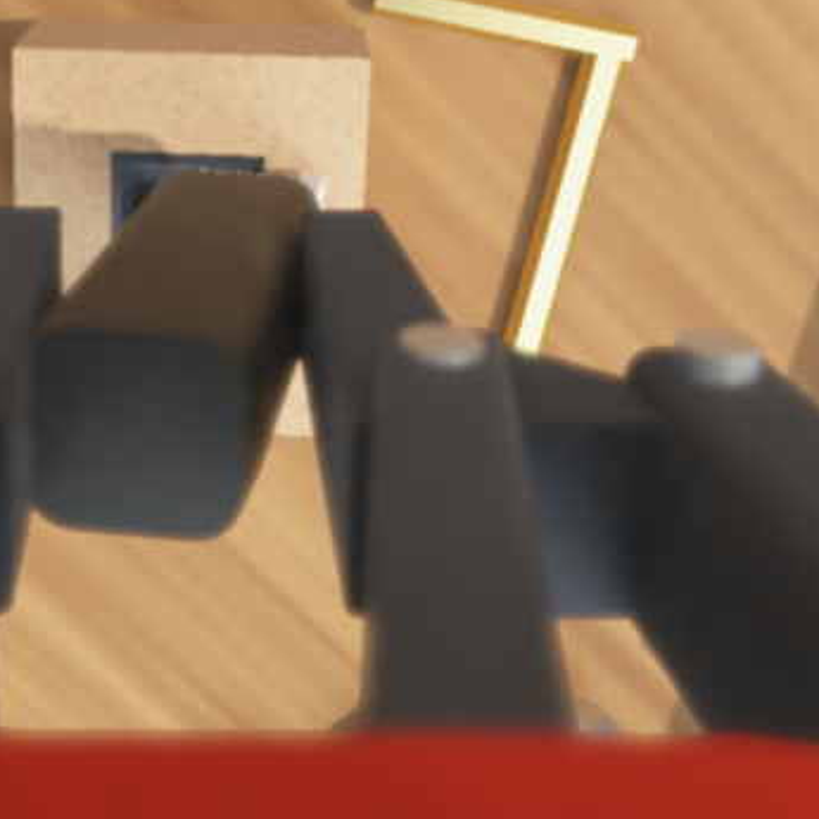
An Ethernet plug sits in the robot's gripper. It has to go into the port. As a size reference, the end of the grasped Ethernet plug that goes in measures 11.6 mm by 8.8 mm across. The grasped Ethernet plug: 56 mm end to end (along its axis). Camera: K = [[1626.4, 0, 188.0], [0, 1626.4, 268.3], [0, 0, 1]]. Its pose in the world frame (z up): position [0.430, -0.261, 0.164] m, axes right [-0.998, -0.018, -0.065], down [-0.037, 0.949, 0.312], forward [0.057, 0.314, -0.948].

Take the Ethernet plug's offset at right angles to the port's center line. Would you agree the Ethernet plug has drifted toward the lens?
Yes

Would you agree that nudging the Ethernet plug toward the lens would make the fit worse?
Yes
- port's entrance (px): (186, 202)

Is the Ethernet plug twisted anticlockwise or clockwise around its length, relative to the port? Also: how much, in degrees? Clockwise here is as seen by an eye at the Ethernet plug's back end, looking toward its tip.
0°

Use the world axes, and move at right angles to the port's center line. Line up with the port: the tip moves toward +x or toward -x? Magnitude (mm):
7.0 mm +x

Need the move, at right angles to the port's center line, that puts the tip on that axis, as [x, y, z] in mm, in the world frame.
[7.0, 0.4, 0.0]

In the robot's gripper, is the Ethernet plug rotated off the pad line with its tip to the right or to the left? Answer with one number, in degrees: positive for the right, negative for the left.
11
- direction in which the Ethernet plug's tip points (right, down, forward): [0.18, -0.28, 0.94]
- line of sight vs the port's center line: 16°

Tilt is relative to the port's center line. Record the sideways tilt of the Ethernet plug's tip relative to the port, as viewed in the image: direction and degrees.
Right, 7°

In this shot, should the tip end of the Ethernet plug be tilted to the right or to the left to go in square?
It should be tilted to the left.

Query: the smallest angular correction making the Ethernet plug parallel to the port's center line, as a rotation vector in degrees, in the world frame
[-1, -7, 0]
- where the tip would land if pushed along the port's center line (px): (261, 200)
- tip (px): (260, 207)
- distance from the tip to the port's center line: 7.0 mm
